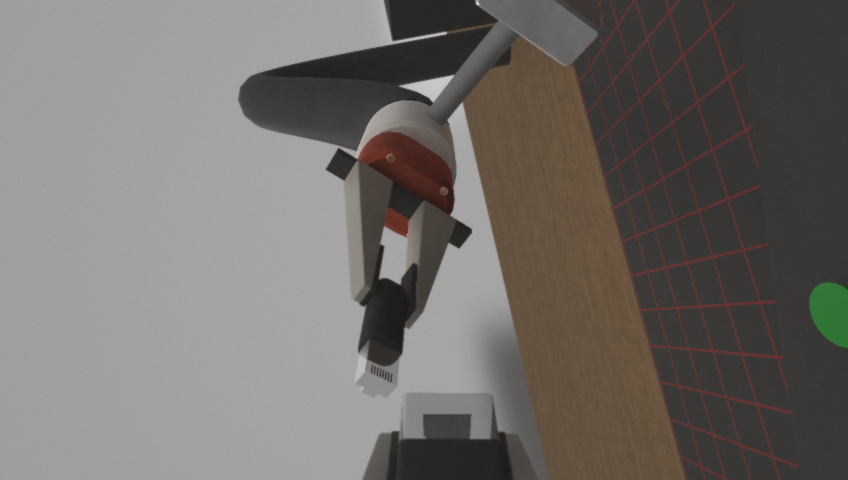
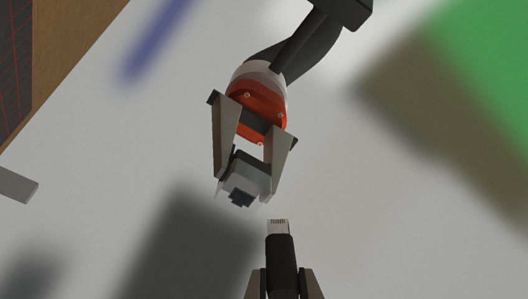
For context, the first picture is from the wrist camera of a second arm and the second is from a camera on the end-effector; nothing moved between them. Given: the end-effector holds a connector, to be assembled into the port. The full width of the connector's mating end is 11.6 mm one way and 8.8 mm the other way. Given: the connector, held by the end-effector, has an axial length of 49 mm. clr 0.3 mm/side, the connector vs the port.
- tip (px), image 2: [277, 223]
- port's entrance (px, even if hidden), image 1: [447, 425]
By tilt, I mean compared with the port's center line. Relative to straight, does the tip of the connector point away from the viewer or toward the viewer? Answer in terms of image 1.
away
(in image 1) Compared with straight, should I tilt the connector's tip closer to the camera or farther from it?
Closer to the camera.
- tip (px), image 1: [375, 385]
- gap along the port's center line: 12 mm
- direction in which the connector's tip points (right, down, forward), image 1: [-0.02, 0.51, -0.86]
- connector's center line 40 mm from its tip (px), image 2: [282, 281]
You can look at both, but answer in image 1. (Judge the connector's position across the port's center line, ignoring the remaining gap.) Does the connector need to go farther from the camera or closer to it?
Farther from the camera, by 3 mm.
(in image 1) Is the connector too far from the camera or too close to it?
Too close to the camera, by 3 mm.
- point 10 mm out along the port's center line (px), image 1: [446, 400]
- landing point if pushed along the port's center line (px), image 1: [371, 415]
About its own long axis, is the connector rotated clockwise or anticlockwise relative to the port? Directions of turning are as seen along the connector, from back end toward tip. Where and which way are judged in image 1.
anticlockwise
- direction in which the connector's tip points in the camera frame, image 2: [-0.01, -0.41, 0.91]
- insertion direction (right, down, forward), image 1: [-0.01, 0.44, -0.90]
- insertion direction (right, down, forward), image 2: [0.02, -0.47, 0.88]
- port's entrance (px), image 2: [241, 197]
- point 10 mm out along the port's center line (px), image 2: [240, 208]
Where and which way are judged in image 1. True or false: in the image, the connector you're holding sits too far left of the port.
True
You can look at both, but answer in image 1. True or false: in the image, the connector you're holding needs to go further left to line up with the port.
False
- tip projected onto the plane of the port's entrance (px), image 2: [277, 209]
